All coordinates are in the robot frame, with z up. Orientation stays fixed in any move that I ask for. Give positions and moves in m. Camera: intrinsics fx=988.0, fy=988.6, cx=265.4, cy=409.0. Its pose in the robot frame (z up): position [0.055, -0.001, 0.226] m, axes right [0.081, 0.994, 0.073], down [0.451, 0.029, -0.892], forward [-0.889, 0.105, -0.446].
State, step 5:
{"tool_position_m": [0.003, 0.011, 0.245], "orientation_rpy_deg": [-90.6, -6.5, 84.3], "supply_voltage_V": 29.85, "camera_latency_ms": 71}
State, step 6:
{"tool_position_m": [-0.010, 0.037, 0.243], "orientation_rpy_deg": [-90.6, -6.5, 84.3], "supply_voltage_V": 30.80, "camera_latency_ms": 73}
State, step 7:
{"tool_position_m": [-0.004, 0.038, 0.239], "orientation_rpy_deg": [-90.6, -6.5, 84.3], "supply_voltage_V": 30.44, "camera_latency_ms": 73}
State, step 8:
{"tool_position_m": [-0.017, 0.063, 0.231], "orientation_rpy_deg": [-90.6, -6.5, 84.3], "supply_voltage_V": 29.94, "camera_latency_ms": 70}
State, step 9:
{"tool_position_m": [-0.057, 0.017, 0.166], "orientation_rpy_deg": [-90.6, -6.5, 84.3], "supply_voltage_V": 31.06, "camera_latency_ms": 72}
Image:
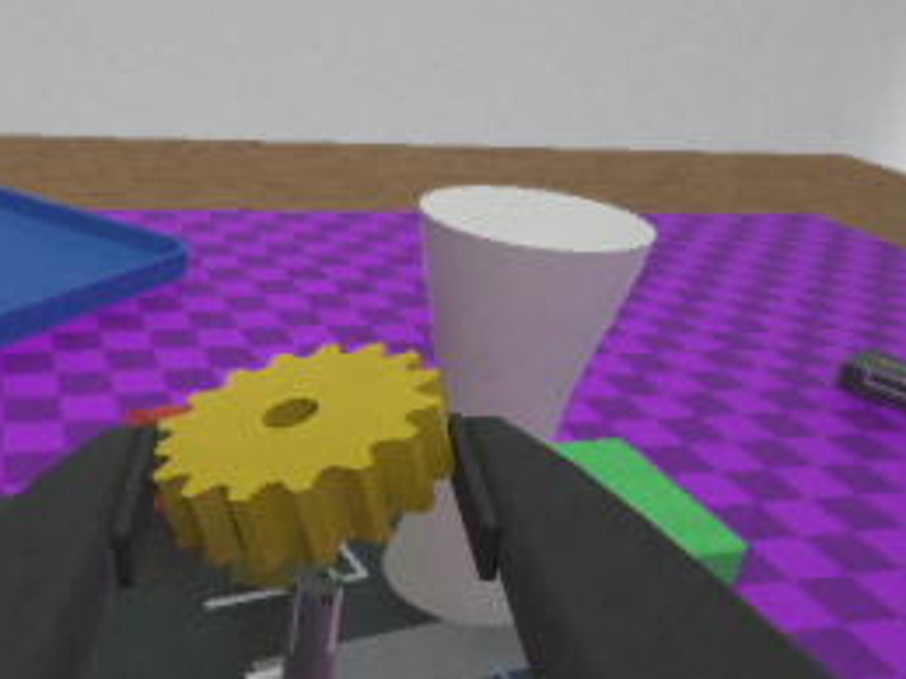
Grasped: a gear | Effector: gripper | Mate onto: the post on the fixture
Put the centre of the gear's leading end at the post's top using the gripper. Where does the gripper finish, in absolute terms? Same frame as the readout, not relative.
[-0.057, 0.020, 0.150]
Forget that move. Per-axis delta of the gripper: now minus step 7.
[-0.053, -0.021, -0.073]
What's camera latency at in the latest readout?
72 ms
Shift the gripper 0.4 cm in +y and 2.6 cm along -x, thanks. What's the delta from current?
[-0.026, 0.004, 0.000]
